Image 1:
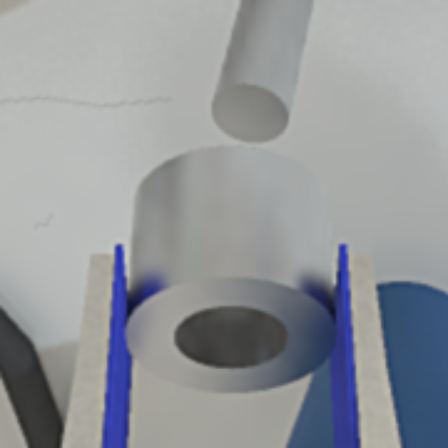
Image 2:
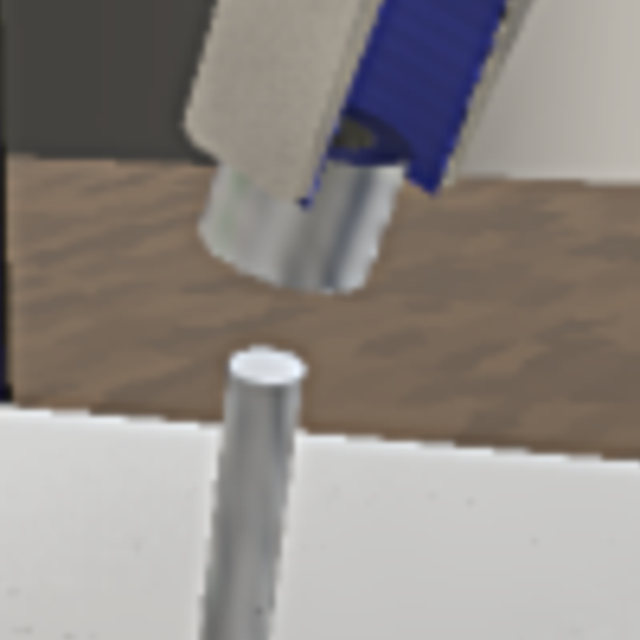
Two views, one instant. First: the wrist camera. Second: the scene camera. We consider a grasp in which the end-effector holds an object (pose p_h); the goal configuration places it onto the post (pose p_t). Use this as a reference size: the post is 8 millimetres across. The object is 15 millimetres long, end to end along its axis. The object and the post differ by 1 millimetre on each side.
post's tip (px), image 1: (249, 114)
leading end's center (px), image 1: (231, 206)
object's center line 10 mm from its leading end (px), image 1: (231, 294)
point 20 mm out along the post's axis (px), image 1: (214, 257)
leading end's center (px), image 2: (282, 252)
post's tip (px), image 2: (266, 366)
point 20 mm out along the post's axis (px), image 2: (286, 195)
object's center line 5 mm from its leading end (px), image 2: (297, 210)
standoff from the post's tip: 13.4 mm
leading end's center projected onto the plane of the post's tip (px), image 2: (268, 365)
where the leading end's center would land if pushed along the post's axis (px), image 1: (253, 114)
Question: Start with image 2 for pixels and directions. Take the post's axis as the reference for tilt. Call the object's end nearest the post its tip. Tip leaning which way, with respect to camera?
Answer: Toward the camera.
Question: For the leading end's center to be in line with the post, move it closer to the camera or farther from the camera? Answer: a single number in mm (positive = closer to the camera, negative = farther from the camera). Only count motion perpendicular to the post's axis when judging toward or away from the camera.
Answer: 0.3
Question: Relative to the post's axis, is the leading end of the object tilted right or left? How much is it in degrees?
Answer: left, 12°
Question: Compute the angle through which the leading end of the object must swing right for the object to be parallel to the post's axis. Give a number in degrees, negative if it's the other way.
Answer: 12
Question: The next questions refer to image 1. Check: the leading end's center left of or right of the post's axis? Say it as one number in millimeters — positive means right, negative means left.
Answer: 0.4
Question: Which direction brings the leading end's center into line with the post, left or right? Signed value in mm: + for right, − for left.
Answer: -0.4
